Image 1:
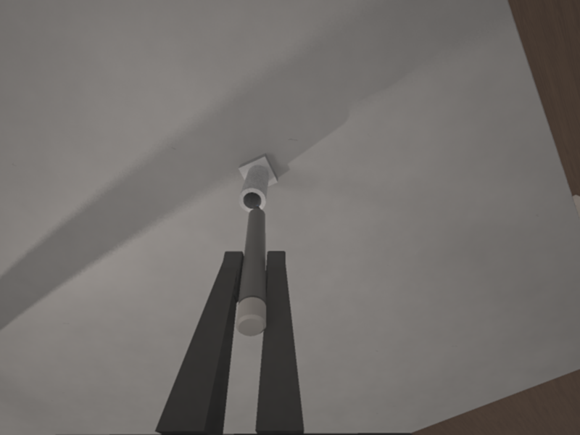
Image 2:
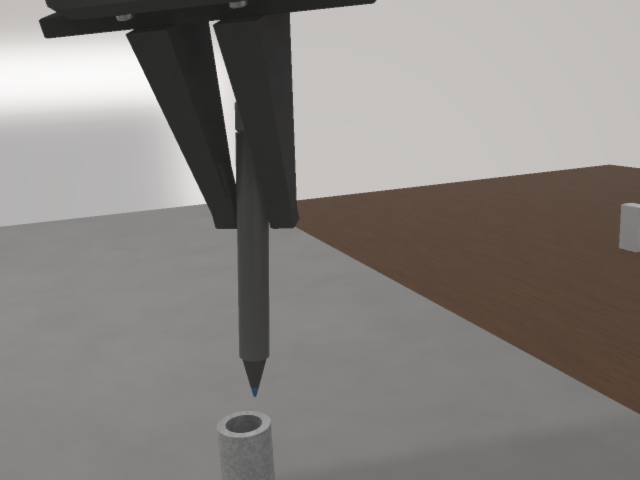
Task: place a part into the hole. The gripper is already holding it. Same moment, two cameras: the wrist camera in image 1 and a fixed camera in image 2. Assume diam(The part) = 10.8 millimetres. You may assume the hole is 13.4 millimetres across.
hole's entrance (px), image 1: [252, 200]
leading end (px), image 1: [257, 205]
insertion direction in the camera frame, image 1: [-0.02, -0.47, 0.88]
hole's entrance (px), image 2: [243, 423]
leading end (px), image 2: [254, 396]
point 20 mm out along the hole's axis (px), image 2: [239, 372]
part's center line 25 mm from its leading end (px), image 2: [254, 331]
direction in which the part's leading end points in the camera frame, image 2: [-0.01, 0.97, 0.23]
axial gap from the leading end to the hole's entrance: 10.8 mm
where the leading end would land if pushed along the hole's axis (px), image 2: [257, 423]
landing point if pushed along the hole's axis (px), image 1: [258, 199]
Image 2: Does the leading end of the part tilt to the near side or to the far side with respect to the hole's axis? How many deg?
far side, 1°
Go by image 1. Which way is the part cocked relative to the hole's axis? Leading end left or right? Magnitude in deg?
left, 3°
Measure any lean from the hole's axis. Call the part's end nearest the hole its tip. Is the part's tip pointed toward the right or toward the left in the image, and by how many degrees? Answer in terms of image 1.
Toward the left, 3°
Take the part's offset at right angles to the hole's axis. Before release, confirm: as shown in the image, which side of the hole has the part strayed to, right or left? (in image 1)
Right
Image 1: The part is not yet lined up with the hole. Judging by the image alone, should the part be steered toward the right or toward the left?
Toward the left
